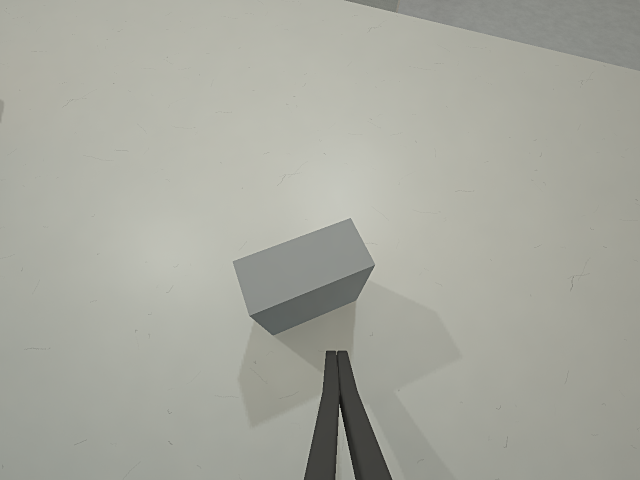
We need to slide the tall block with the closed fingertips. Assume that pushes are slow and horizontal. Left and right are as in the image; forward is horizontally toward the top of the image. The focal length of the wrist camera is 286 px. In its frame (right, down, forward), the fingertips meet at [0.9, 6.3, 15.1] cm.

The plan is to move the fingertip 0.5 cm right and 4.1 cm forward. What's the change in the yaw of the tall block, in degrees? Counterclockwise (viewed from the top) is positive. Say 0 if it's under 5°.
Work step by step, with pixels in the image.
The push goes from [336, 358] to [342, 283].
In the image, it goes mostly up.
The center of mass is at [306, 284].
The push's line passes right of the center of mass.
Pushing up, right of the center of mass, turns it counterclockwise.
Answer: 21
